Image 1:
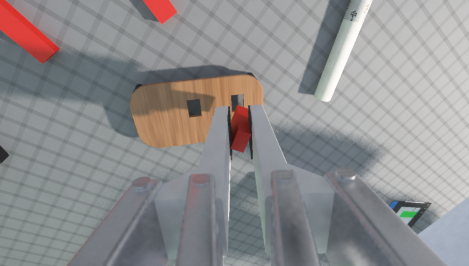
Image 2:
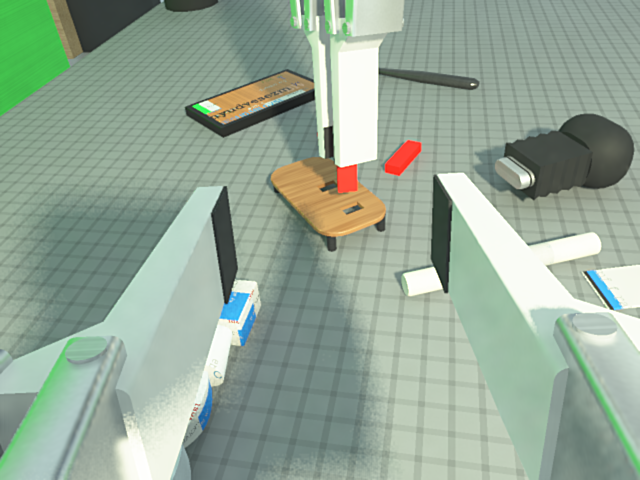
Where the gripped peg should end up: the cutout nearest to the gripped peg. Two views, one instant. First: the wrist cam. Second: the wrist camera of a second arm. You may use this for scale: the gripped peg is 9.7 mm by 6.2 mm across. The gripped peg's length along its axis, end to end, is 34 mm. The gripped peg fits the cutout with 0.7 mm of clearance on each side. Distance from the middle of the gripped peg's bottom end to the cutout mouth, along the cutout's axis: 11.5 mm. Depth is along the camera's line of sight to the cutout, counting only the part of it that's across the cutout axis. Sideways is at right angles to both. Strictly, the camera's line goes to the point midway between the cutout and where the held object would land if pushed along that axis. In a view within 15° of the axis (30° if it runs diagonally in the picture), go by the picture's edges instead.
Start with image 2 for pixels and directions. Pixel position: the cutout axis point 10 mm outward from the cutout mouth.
(351, 192)
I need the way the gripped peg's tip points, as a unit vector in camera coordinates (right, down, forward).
[0.05, 0.89, 0.44]
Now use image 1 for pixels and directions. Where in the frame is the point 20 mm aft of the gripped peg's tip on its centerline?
(240, 128)
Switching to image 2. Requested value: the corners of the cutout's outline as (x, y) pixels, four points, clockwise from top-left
(339, 208), (357, 201), (364, 208), (346, 214)
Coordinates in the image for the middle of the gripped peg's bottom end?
(347, 189)
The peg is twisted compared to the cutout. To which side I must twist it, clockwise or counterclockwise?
Counterclockwise
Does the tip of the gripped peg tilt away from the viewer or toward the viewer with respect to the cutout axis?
toward
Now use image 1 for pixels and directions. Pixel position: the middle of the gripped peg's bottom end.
(239, 114)
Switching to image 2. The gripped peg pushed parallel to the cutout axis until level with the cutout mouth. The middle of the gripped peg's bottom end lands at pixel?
(348, 207)
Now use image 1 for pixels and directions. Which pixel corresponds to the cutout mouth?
(237, 103)
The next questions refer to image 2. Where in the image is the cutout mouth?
(352, 208)
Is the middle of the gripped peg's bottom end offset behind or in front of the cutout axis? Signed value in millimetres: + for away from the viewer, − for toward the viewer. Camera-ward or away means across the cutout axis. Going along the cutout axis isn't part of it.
0.4
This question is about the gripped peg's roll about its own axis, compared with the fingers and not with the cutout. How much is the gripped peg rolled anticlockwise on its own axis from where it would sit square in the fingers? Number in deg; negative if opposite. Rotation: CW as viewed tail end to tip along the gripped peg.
-23
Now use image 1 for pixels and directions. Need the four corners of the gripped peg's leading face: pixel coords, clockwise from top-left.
(237, 104), (247, 108), (241, 123), (231, 120)
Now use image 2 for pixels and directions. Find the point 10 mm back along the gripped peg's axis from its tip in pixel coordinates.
(346, 171)
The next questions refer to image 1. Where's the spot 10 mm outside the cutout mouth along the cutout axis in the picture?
(241, 110)
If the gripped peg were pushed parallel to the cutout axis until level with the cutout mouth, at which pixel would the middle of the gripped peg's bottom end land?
(235, 105)
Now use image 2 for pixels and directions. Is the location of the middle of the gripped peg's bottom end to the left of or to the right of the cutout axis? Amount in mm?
left, 2.0 mm
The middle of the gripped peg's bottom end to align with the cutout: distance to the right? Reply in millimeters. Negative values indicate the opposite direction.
2.0
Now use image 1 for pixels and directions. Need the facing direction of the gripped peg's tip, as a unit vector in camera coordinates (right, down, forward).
[0.00, -0.42, 0.91]
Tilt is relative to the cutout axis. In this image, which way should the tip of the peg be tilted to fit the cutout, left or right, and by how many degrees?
Left, 7 degrees
